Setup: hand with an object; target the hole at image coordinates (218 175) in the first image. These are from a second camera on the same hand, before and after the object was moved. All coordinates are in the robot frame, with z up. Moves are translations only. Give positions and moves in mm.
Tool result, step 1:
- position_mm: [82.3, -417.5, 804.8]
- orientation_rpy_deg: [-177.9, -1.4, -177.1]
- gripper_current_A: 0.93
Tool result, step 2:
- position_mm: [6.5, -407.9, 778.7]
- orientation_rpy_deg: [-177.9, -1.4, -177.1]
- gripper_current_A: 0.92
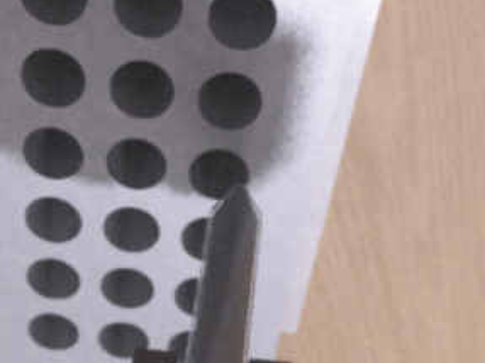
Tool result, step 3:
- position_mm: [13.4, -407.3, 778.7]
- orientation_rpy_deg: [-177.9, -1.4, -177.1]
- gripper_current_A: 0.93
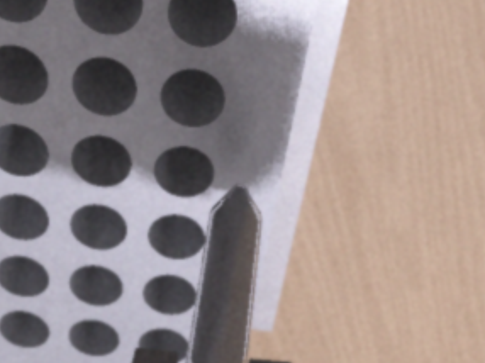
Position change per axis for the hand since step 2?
[6.9, 0.6, 0.0]
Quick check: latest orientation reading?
[-177.9, -1.4, -177.1]
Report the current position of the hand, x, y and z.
[13.4, -407.3, 778.7]
